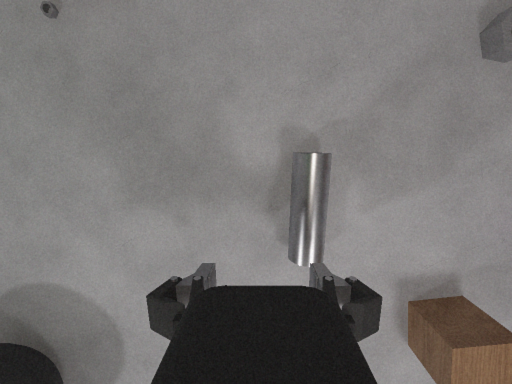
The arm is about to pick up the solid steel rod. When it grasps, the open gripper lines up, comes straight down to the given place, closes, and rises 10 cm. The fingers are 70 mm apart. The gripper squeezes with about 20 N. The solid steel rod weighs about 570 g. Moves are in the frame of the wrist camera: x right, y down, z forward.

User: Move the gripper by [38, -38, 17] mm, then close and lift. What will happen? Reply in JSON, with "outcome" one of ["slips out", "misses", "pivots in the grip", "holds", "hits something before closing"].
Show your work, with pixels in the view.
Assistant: Open fingertips: [265, 222] and [351, 221]
Their height above the table: 27 mm
Way in: clear.
The fingers overlap it by 4 mm from their tips.
They meet a corner or a slope.
That's too steep for friction to hold.
Answer: {"outcome": "slips out"}
